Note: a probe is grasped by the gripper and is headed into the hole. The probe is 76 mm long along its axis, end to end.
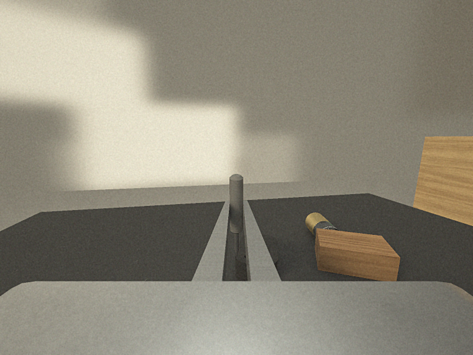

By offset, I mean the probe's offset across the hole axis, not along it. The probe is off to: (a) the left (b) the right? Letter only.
a
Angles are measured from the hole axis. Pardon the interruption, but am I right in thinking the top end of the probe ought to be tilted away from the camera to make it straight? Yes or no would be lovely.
Yes
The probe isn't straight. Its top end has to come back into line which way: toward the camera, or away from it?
away
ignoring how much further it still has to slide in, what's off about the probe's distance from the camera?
it's too close
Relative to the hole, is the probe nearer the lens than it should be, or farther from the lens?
Nearer
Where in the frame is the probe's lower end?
(236, 255)
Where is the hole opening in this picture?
(246, 256)
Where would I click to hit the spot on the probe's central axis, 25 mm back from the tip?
(236, 231)
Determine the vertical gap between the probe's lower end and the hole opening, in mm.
3.9
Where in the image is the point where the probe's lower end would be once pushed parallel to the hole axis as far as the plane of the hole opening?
(236, 259)
